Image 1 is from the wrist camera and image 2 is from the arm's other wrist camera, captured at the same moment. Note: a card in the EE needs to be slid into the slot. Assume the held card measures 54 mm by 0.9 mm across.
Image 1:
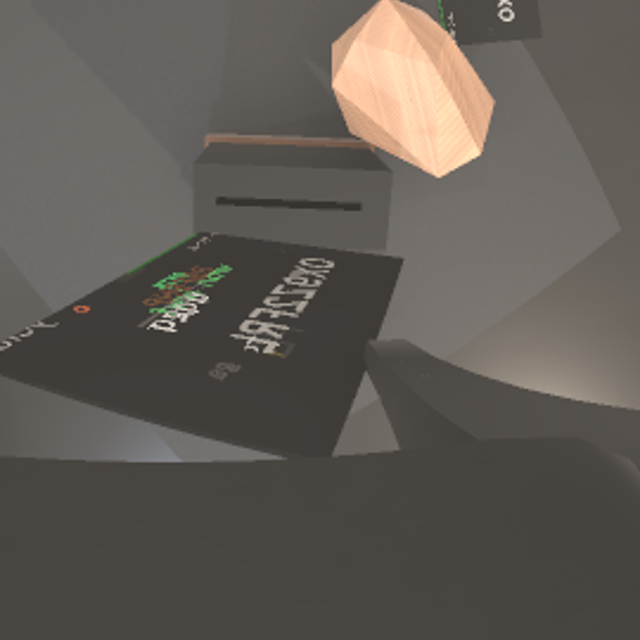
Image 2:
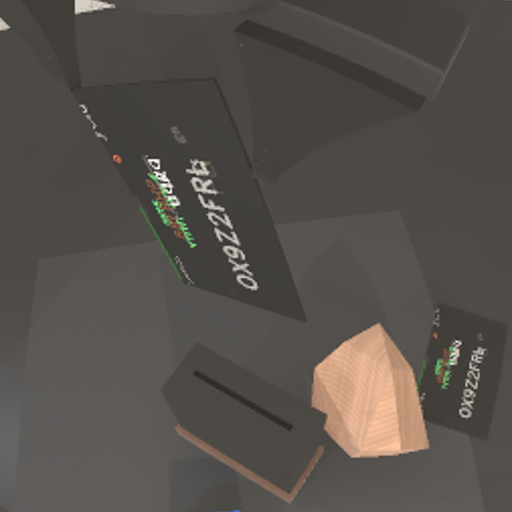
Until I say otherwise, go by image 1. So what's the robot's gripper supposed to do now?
Tilt the card's rear end 16.5 degrees right, pivoting on its leading end. Shift the card 8.0 mm down in the image. Then slide it straight in.
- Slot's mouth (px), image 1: (288, 203)
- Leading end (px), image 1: (297, 245)
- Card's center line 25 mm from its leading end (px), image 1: (267, 275)
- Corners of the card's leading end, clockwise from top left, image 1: (204, 232), (398, 257), (397, 260), (204, 235)
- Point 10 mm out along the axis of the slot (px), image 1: (289, 210)
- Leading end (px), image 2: (240, 300)
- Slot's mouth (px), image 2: (241, 399)
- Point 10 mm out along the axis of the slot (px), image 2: (240, 391)
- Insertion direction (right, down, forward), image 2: [0.19, 0.51, 0.84]
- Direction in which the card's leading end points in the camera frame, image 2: [0.40, 0.62, 0.67]
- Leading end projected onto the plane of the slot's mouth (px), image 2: (251, 386)
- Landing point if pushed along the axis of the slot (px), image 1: (291, 183)
